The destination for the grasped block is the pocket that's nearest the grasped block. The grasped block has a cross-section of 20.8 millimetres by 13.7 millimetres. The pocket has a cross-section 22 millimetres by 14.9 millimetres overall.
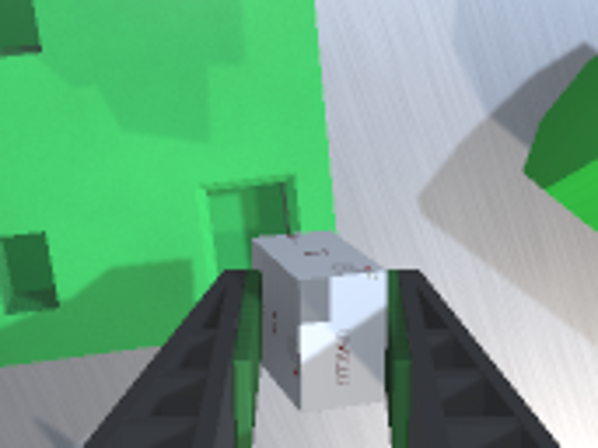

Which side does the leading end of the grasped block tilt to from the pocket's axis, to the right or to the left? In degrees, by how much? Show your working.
Leading end at (292, 293)
20 mm back along its center line: (331, 331)
If it were straight, that would be at (305, 336)
The difference has a component of 26.8 px to the right
At about 6.56 px/mm, that's 26.8 / 6.56 = 4.1 mm
Its rear end leans asin(4.1 / 20) = 12° that way, so its leading end points to the left
Answer: 12° left
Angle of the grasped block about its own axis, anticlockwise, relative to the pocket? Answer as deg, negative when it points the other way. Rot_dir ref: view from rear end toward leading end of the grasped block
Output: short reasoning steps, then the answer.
Across its leading end, its midline runs from (252, 298) to (330, 289)
Matched to the pocket, that would run from (253, 301) to (330, 286)
So it's rolled about 5° clockwise
Answer: -5
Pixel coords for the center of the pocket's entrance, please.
(253, 244)
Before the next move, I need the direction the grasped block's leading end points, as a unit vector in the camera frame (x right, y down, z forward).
[-0.32, -0.31, 0.89]
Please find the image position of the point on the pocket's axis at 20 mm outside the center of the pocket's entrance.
(260, 277)
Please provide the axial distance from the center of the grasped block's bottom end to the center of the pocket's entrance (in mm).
31.9
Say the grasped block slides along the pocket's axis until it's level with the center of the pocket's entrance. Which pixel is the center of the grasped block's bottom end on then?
(275, 239)
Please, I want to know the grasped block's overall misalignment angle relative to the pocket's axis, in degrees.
12
